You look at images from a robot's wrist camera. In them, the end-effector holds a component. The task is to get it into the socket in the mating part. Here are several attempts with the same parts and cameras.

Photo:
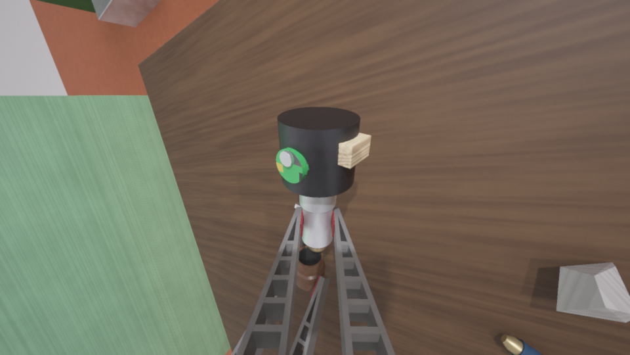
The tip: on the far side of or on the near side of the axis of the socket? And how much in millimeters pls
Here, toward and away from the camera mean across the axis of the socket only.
near side, 0.1 mm

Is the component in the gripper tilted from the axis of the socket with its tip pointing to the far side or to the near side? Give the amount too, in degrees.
0°
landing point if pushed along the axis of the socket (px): (317,255)

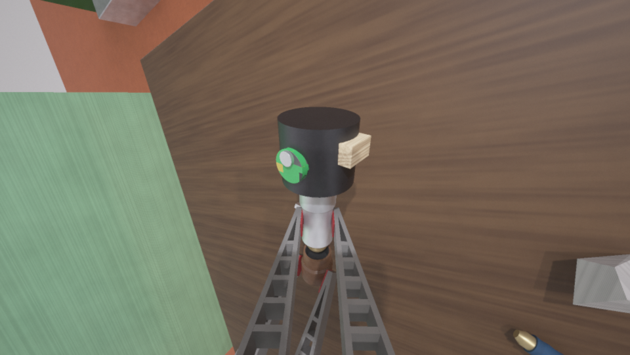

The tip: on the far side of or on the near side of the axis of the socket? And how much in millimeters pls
0.0 mm

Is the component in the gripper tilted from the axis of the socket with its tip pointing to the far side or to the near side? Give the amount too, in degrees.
0°
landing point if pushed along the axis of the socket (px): (317,250)

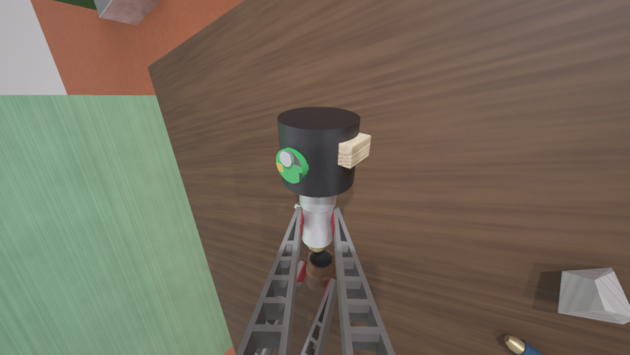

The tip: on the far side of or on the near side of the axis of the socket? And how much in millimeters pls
near side, 3.4 mm

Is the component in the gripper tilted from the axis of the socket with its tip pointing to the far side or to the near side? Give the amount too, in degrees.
0°
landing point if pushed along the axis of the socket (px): (316,261)

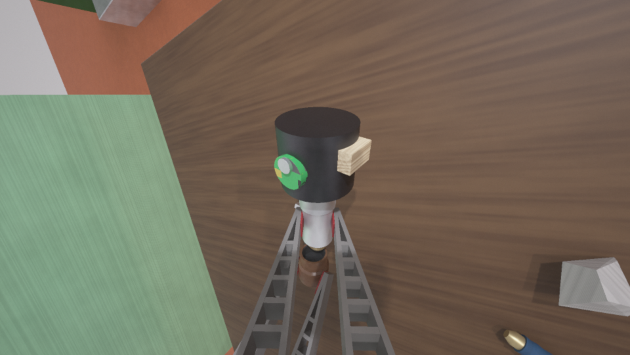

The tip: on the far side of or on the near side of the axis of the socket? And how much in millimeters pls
near side, 0.6 mm

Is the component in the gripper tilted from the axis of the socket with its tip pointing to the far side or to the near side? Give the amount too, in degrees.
far side, 4°
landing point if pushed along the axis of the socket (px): (317,252)

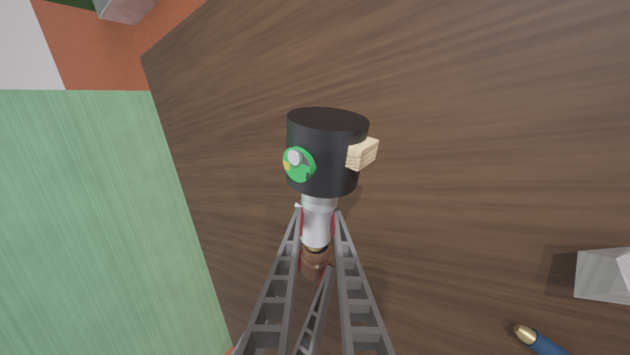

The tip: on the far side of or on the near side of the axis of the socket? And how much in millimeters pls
near side, 1.2 mm

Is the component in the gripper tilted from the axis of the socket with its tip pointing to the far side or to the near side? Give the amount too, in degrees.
0°
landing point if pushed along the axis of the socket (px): (314,245)

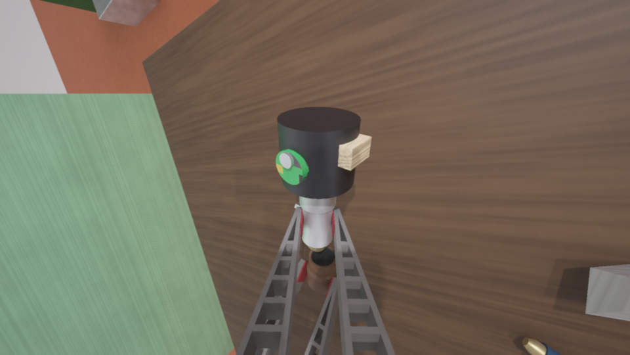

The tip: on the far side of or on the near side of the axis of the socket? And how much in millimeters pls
far side, 3.6 mm

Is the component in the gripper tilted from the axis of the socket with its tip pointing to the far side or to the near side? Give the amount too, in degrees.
far side, 1°
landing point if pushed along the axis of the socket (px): (317,251)

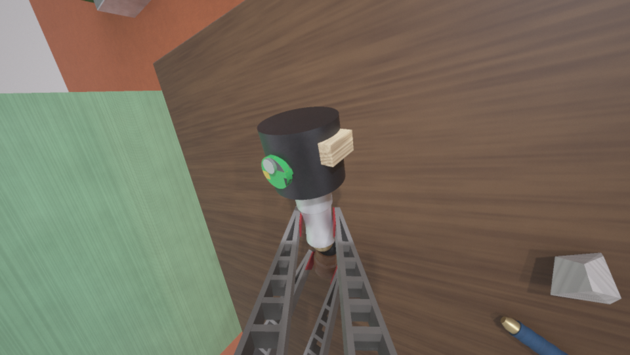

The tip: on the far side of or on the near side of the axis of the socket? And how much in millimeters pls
near side, 13.4 mm

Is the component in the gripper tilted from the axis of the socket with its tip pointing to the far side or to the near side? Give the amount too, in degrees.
0°
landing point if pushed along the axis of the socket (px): (322,262)

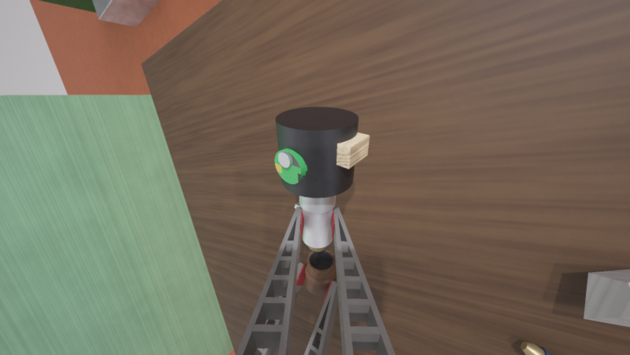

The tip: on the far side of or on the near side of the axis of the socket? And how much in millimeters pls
far side, 4.7 mm

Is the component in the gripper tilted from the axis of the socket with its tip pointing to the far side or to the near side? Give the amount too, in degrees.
0°
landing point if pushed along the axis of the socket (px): (317,253)
